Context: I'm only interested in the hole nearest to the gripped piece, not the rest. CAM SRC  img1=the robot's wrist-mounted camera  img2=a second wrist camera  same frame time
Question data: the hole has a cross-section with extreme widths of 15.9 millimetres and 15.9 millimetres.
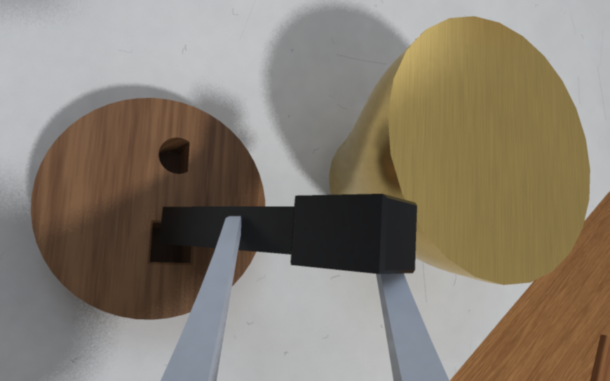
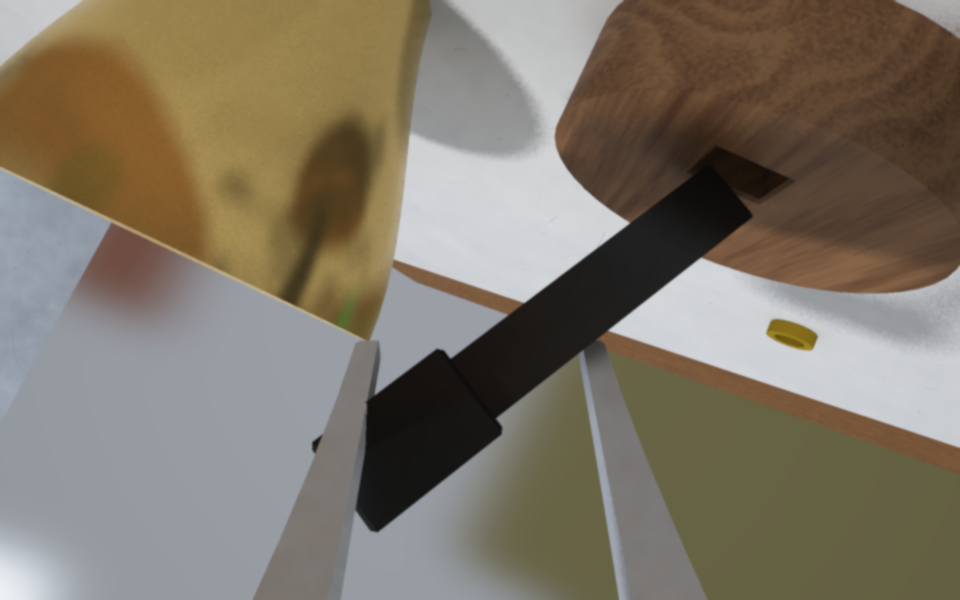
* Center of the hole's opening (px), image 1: (172, 242)
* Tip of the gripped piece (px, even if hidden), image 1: (175, 226)
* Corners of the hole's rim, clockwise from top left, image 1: (153, 222), (193, 224), (190, 263), (150, 262)
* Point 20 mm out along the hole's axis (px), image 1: (180, 239)
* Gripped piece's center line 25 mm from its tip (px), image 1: (216, 227)
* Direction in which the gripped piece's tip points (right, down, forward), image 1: [-0.79, 0.02, 0.61]
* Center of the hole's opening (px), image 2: (738, 176)
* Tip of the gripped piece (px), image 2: (719, 199)
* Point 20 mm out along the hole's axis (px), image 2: (701, 261)
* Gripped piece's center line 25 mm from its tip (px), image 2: (633, 266)
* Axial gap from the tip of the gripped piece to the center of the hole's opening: 0.004 m
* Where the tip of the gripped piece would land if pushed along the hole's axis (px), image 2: (725, 185)
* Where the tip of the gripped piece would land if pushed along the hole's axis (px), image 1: (173, 226)
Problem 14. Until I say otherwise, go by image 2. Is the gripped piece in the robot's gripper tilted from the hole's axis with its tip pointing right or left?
Right
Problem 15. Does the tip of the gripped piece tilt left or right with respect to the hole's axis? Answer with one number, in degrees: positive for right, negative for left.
26
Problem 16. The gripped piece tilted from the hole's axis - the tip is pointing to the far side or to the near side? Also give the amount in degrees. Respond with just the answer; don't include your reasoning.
11° to the far side
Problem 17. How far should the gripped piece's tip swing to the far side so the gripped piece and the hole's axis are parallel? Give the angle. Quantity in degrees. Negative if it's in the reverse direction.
-11
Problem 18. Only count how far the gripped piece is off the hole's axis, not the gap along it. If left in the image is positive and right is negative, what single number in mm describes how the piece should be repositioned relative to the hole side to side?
-2 mm
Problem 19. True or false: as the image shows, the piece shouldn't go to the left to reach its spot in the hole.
True
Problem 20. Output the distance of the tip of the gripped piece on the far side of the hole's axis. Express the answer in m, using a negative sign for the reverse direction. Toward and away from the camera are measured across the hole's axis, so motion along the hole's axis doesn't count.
0.006
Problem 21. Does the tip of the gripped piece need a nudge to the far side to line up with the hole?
No
